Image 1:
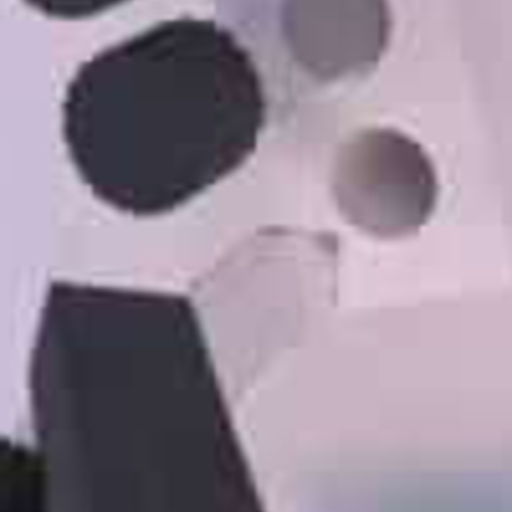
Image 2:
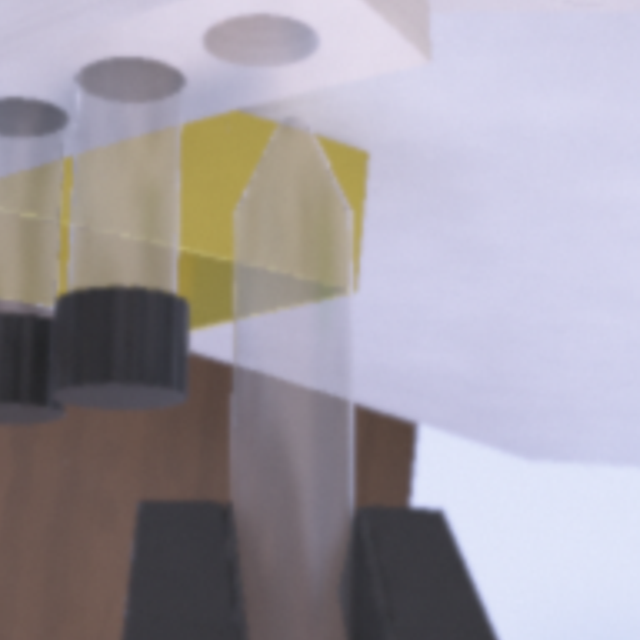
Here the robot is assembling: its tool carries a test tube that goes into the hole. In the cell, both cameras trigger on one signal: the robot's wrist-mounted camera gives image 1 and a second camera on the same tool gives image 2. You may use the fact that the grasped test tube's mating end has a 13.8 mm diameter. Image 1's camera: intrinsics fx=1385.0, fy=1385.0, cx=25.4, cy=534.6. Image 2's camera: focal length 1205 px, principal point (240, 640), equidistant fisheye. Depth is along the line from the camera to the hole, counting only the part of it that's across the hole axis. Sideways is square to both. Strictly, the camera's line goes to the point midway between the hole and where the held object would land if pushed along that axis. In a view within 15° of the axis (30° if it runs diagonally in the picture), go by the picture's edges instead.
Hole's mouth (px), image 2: (261, 41)

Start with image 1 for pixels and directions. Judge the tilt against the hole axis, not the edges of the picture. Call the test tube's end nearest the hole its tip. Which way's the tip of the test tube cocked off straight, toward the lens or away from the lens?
Away

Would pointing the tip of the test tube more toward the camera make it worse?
No
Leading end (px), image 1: (329, 243)

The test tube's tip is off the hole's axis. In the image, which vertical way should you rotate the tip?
Down

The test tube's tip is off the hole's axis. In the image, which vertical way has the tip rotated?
Up
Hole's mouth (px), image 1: (382, 185)
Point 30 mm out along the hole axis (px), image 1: (261, 274)
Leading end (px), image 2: (293, 123)
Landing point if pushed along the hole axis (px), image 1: (370, 212)
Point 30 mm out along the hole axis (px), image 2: (259, 266)
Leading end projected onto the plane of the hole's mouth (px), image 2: (293, 44)
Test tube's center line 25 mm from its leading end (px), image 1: (232, 328)

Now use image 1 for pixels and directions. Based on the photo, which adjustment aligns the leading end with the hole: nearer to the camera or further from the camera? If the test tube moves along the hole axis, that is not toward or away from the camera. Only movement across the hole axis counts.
Nearer

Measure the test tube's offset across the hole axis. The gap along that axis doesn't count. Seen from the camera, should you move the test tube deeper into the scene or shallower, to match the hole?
Shallower

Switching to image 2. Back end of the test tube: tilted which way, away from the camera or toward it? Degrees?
Toward the camera, 3°

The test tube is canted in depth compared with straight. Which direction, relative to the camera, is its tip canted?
Away from the camera

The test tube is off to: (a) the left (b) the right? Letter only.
b
